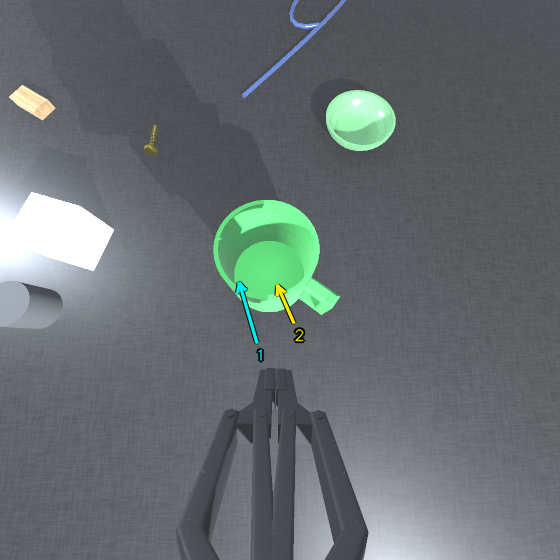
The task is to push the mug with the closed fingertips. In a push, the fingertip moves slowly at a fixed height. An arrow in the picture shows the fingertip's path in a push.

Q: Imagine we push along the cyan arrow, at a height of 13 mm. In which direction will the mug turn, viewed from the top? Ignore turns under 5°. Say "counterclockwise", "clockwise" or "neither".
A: clockwise

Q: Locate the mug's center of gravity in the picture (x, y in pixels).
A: (273, 268)
